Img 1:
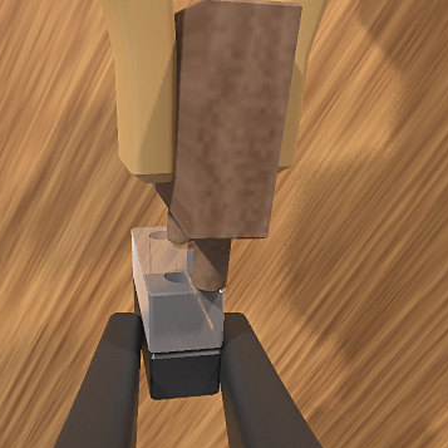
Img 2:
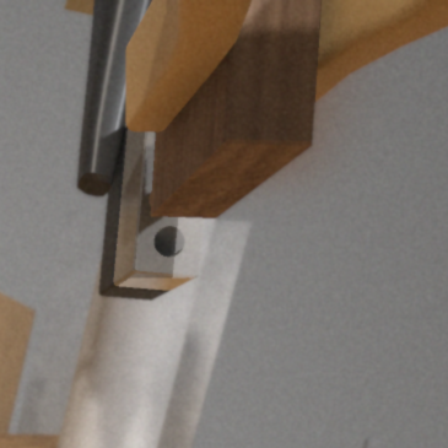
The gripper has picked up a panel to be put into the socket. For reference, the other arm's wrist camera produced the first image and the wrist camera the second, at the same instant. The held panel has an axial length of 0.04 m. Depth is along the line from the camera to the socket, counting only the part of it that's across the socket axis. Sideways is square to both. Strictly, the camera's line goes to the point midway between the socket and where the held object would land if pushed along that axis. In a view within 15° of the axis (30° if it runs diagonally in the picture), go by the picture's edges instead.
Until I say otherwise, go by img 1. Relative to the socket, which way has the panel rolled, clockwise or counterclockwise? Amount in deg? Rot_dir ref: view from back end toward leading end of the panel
2° counterclockwise

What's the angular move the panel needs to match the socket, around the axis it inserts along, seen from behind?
2 degrees clockwise

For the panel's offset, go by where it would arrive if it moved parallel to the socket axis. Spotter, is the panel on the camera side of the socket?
Yes

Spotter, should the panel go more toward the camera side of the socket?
No

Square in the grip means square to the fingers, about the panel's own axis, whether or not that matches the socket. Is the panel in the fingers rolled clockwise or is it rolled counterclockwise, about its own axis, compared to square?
clockwise

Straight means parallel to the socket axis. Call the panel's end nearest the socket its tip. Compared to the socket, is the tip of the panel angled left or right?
Left.

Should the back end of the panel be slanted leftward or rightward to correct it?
It should be slanted leftward.
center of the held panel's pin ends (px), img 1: (192, 261)
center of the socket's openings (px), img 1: (171, 253)
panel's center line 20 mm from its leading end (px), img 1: (200, 152)
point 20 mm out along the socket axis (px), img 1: (171, 153)
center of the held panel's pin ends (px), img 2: (166, 142)
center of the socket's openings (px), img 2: (174, 184)
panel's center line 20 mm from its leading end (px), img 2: (211, 86)
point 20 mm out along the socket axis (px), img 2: (225, 138)
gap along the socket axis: 1.2 mm
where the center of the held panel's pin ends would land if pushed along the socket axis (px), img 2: (163, 145)
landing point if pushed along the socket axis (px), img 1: (192, 266)

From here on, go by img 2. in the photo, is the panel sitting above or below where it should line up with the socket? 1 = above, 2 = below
1

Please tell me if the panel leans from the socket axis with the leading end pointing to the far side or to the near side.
far side

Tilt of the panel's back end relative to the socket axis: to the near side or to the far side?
near side
